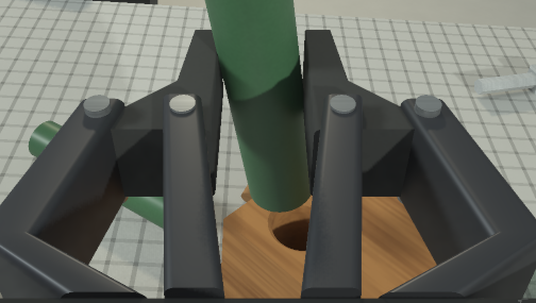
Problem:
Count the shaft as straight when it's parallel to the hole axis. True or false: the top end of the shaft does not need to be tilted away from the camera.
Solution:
False

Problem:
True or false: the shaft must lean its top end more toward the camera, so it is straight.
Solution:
False

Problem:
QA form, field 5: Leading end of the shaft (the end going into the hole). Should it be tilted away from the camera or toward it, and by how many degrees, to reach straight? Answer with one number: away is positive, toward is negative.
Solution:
-9°

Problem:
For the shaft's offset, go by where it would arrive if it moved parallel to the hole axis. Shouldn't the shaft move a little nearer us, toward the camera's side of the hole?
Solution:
No

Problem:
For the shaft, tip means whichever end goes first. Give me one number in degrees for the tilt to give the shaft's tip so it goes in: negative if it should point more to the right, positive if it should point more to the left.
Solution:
+10°

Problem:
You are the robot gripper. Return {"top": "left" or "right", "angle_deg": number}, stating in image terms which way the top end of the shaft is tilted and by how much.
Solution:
{"top": "left", "angle_deg": 10}

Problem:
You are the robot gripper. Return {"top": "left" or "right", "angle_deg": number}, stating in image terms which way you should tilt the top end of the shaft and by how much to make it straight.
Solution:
{"top": "right", "angle_deg": 10}

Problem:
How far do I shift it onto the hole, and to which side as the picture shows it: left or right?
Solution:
6.9 mm to the right

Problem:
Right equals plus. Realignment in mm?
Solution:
6.9 mm
